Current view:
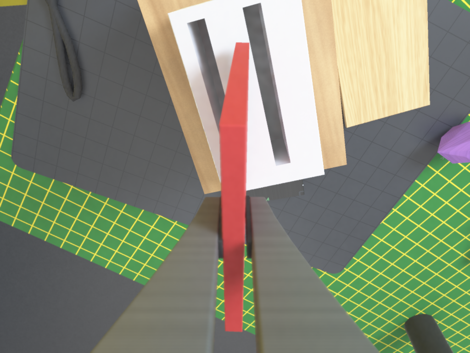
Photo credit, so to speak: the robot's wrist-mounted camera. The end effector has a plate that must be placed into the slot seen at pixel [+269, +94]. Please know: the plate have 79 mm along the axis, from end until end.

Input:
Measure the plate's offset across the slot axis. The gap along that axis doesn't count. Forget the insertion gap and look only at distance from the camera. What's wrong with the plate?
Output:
Too far from the camera.
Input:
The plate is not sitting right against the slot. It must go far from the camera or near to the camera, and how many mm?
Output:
Near to the camera, by 10.8 mm.
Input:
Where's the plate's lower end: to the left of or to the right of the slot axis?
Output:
left
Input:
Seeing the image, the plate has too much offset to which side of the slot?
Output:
The left
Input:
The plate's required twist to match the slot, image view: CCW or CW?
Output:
CCW
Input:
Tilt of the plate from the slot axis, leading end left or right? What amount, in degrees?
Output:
right, 3°
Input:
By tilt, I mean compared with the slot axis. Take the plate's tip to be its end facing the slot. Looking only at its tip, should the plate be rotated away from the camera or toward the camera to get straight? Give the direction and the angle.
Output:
Away from the camera, 3°
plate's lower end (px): [241, 123]
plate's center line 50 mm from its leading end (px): [237, 186]
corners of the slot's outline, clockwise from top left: [242, 7], [260, 2], [290, 162], [275, 166]
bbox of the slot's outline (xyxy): [242, 2, 290, 166]
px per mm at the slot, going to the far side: 2.2
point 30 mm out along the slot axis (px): [275, 116]
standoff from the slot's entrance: 2.5 mm
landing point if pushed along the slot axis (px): [241, 121]
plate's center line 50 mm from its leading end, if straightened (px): [242, 178]
